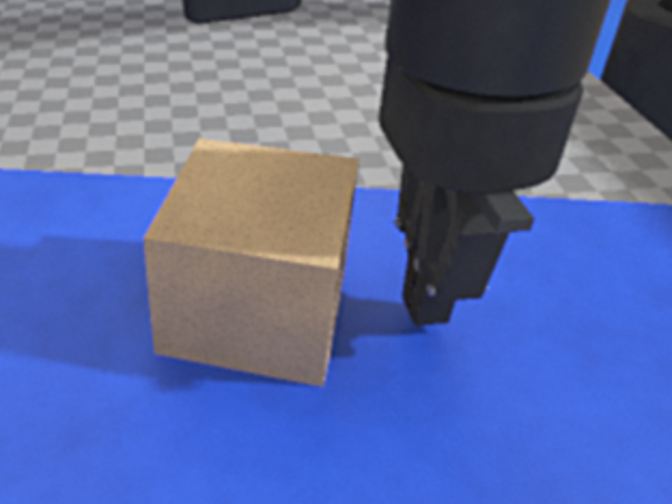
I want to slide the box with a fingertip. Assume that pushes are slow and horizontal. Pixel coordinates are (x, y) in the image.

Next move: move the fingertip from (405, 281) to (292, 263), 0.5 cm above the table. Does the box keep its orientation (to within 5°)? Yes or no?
No
